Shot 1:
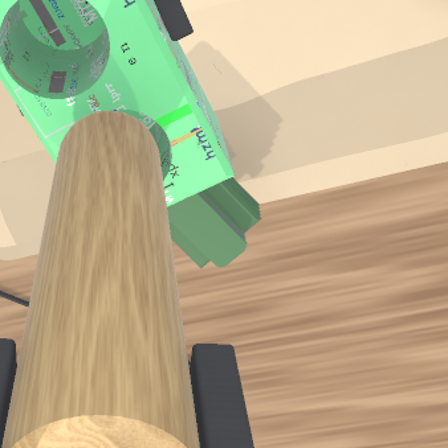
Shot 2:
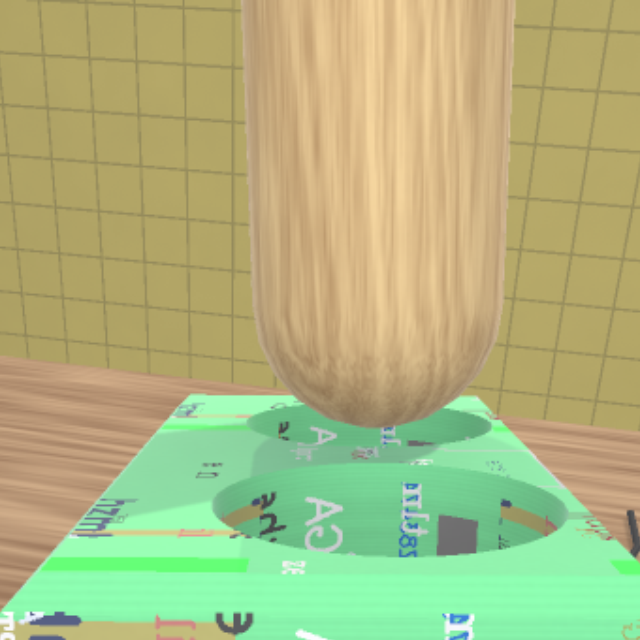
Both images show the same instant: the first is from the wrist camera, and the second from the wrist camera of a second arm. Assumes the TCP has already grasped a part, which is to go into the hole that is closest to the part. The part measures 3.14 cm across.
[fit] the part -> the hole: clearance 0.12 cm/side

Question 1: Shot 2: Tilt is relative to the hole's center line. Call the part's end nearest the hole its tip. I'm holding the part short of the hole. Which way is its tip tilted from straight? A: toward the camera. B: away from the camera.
B
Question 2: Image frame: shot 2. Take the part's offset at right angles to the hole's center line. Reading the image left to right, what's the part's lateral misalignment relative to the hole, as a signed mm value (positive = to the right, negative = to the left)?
+1.1 mm
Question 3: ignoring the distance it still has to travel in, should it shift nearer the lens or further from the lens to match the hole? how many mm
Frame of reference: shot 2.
further from the lens, 6.6 mm
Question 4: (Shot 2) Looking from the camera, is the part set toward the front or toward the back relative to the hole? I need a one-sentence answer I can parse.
It is set toward the front.
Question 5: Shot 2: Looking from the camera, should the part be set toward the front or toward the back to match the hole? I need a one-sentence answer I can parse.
It should be set toward the back.
